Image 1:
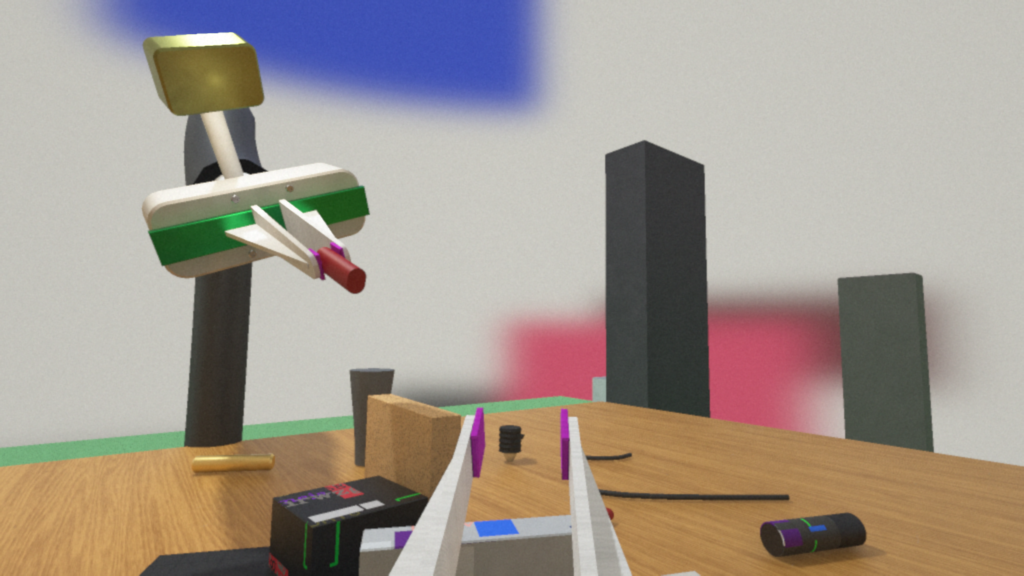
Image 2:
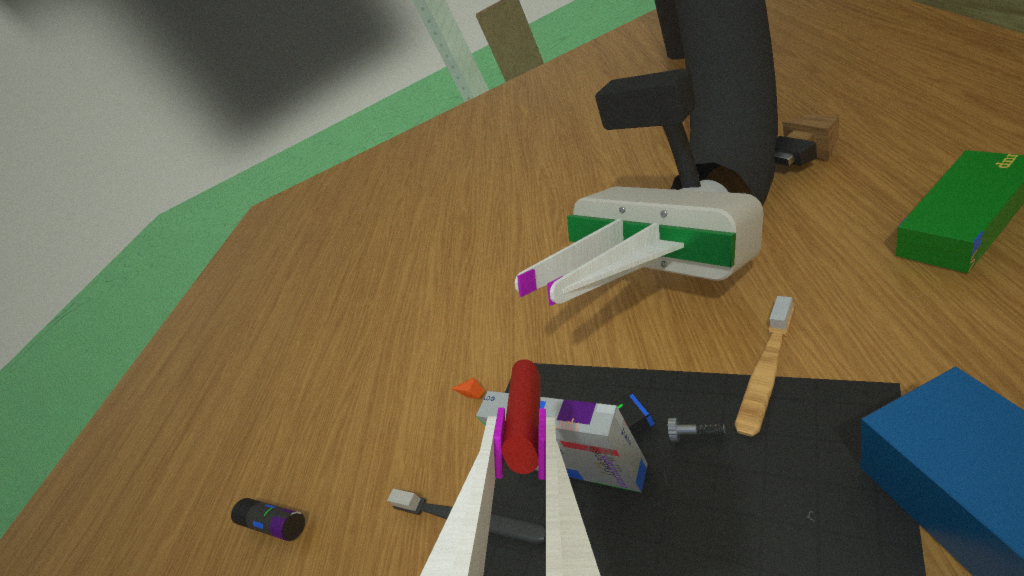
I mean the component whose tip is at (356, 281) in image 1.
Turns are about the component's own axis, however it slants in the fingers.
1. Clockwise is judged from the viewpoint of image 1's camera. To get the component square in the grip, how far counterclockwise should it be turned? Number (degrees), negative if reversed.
20
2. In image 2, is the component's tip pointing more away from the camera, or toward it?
away
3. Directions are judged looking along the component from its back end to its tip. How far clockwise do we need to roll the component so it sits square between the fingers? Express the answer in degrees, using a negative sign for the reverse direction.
20
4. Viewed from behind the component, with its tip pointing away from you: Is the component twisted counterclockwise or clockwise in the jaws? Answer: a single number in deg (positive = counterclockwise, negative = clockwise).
20
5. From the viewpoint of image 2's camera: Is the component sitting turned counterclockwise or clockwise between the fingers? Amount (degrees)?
20° counterclockwise
